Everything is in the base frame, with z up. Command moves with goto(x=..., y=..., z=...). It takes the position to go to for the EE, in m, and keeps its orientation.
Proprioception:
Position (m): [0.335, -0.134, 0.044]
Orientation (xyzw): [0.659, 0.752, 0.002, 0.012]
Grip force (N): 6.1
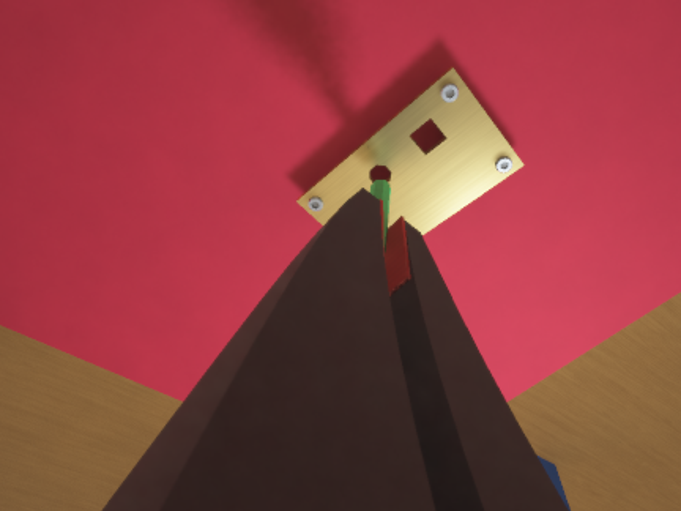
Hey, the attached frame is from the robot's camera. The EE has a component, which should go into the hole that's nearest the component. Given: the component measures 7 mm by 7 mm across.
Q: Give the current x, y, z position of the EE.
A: [0.335, -0.134, 0.044]
